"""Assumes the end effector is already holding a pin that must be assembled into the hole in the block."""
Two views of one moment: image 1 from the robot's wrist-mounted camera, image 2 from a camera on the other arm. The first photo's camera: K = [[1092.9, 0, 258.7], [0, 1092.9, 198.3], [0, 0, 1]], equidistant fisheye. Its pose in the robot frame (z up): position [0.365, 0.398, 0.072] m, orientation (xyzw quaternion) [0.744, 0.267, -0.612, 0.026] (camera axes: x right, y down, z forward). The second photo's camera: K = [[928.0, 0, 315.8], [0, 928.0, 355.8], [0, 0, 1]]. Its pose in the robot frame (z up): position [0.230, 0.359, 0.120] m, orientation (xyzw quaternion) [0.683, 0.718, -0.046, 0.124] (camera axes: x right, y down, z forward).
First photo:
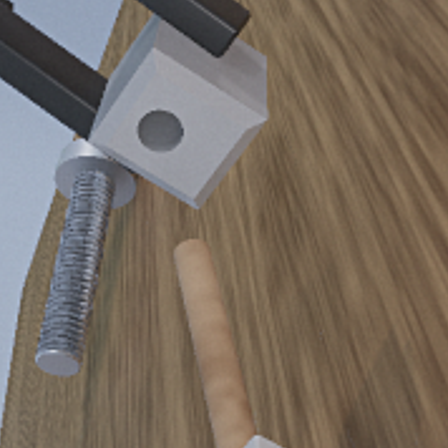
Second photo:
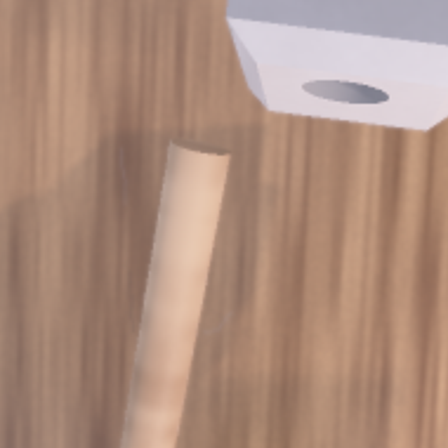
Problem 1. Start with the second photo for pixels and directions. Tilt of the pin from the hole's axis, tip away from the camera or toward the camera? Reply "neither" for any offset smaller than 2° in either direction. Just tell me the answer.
Toward
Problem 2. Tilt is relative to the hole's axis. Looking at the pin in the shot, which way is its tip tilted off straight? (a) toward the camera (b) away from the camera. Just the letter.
a
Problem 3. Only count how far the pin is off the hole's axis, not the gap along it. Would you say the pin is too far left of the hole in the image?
Yes
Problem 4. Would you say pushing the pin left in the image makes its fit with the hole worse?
Yes
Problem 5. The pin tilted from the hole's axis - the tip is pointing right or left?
Right
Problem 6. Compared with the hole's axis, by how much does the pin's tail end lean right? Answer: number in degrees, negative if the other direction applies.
-4
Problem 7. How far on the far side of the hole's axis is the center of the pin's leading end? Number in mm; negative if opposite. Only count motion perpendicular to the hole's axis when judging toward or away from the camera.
15.0
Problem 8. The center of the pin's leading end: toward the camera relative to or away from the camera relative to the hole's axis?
Away
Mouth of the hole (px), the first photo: [160, 131]
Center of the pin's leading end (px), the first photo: [191, 252]
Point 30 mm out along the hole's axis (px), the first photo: [140, 233]
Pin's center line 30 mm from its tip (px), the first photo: [230, 413]
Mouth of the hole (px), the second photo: [345, 92]
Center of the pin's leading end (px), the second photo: [200, 146]
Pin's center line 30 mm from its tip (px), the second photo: [150, 432]
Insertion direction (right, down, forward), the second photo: [0.13, -0.99, -0.05]
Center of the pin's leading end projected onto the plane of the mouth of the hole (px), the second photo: [204, 111]
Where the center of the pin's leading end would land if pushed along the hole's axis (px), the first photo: [193, 241]
